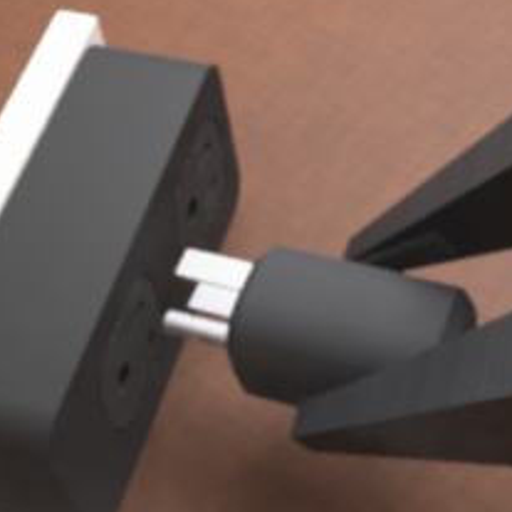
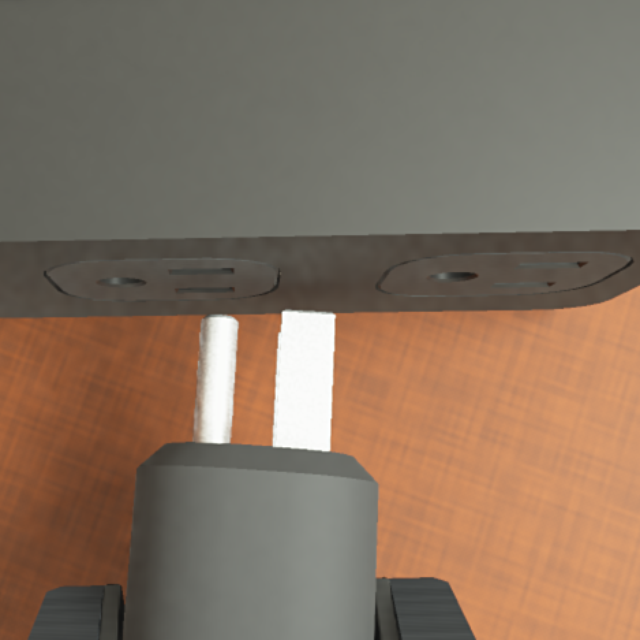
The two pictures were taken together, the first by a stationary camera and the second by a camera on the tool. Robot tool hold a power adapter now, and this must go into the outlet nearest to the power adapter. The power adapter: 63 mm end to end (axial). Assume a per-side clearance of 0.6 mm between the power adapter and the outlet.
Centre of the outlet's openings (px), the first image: (133, 354)
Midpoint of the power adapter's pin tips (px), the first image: (178, 298)
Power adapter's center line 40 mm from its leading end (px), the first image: (354, 342)
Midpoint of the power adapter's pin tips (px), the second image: (265, 320)
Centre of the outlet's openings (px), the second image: (165, 282)
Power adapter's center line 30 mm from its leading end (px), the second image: (251, 560)
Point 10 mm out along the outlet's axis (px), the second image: (165, 356)
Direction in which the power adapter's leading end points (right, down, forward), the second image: [0.07, -0.97, 0.22]
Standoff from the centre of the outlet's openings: 6 mm
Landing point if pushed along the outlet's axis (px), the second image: (264, 274)
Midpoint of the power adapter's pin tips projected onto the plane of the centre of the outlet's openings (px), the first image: (151, 293)
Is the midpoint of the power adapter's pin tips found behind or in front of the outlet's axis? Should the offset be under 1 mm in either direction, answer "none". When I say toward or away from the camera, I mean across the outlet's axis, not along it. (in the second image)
In front
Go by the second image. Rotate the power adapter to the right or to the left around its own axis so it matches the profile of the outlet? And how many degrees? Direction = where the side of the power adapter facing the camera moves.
0 degrees
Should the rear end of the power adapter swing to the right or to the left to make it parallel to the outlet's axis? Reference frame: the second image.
Right
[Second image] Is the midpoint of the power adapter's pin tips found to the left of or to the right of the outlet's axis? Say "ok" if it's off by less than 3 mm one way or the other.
Right
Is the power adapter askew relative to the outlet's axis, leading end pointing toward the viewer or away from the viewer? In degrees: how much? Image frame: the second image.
Away, 3 degrees
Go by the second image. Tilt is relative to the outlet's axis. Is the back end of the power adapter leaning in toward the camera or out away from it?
toward
